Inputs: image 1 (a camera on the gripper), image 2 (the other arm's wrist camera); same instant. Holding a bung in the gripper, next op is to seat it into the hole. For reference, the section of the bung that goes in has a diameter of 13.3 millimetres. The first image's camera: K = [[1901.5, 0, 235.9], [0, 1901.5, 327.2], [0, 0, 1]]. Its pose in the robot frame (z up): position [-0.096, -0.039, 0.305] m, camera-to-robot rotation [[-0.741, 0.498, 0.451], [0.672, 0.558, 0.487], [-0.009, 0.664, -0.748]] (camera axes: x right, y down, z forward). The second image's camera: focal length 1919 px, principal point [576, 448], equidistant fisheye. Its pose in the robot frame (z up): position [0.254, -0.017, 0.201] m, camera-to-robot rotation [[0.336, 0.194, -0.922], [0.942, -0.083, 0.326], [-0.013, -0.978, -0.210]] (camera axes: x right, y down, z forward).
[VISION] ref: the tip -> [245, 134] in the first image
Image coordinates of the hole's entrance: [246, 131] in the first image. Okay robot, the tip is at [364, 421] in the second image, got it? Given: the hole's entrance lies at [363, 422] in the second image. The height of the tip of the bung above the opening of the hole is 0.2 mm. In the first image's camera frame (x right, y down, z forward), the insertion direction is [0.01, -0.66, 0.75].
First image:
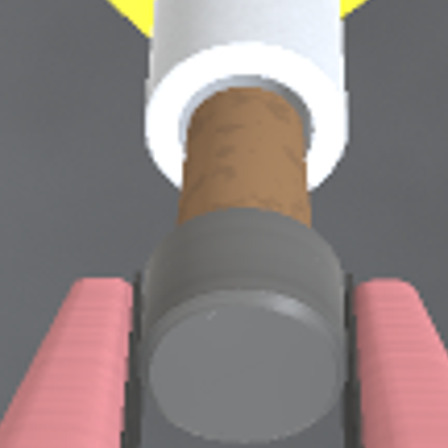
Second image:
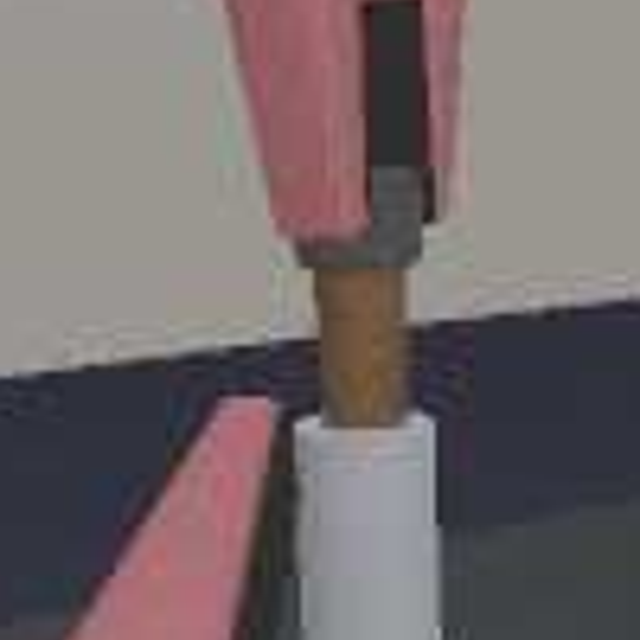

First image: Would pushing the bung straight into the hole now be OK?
Yes. It's lined up and straight, so guide it straight in.
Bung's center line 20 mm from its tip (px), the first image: [243, 257]
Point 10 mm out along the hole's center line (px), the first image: [245, 190]
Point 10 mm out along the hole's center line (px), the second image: [361, 355]
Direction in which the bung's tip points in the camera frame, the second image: [0.02, 0.98, 0.21]
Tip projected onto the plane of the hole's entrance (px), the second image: [364, 422]
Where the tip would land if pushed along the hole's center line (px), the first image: [245, 133]
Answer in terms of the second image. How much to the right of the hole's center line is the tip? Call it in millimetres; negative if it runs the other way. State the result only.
0
